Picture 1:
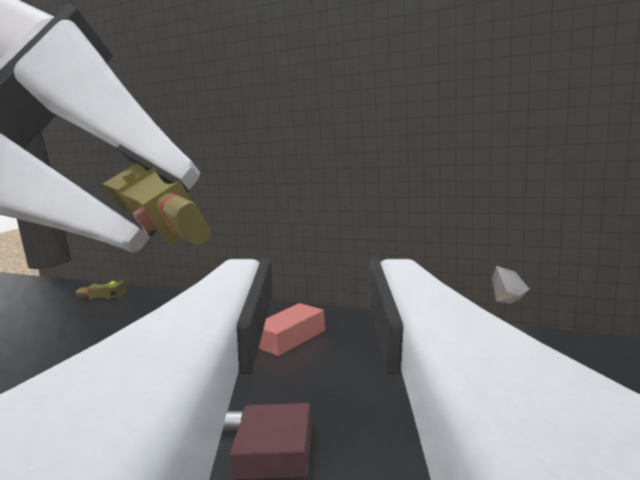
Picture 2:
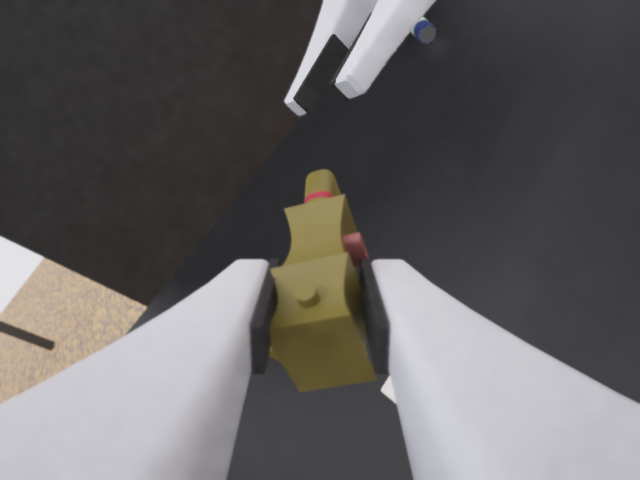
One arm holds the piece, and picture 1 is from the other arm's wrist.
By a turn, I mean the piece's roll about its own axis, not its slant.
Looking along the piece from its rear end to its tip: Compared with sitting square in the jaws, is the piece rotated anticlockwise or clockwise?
Anticlockwise
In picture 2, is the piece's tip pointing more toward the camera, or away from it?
Away
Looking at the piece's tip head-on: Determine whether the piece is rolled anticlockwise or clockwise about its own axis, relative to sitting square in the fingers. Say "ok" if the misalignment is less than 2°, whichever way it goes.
Clockwise
